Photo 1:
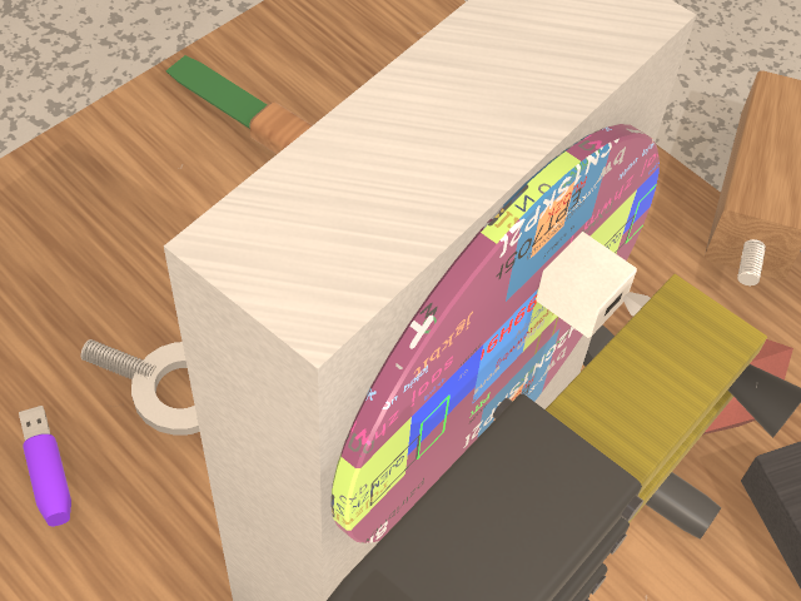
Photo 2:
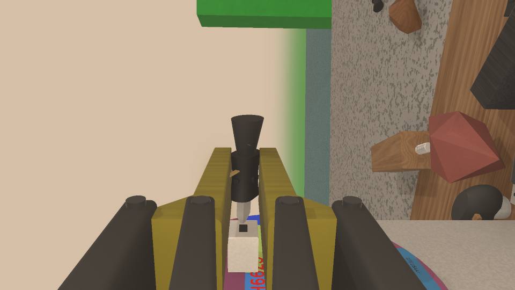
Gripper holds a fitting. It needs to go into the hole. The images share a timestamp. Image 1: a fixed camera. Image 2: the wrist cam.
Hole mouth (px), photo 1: [613, 304]
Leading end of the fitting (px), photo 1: [626, 295]
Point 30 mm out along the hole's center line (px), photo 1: [731, 386]
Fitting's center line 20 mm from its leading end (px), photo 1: [702, 350]
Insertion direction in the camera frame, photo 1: [-0.76, -0.56, 0.33]
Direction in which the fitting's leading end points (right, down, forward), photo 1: [-0.75, -0.58, 0.30]
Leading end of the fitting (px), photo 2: [243, 222]
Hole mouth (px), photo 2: [243, 228]
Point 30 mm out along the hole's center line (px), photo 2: [243, 154]
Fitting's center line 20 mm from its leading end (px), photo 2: [245, 174]
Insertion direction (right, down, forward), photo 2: [-0.02, 0.96, 0.27]
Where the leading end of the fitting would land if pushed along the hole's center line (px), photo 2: [243, 223]
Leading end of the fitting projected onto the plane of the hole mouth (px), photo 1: [623, 293]

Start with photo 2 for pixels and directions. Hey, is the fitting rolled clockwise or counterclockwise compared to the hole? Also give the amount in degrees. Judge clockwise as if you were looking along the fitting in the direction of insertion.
28° clockwise

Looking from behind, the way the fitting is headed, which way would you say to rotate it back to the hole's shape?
Counterclockwise.

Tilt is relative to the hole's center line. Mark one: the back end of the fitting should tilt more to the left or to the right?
left

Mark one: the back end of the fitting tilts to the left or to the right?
right

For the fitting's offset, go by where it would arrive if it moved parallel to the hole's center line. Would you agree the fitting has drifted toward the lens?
No

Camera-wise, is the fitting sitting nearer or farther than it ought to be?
farther

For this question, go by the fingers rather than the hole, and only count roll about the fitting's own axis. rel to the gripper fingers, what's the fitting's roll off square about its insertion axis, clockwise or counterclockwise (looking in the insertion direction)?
clockwise

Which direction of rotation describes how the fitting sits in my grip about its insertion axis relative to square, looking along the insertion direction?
Clockwise
